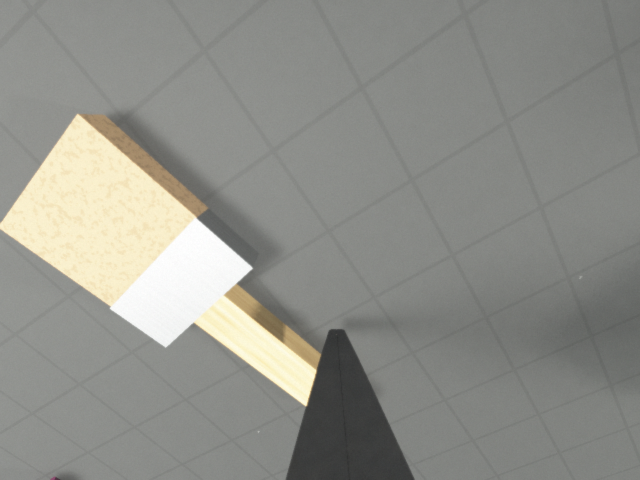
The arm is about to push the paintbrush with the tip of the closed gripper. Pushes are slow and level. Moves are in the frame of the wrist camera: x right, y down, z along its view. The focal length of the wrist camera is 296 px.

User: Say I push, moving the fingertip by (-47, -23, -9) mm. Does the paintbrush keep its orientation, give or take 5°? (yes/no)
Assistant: yes

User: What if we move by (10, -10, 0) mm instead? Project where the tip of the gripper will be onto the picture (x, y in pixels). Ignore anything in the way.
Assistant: (360, 312)

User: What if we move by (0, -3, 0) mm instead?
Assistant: (336, 328)
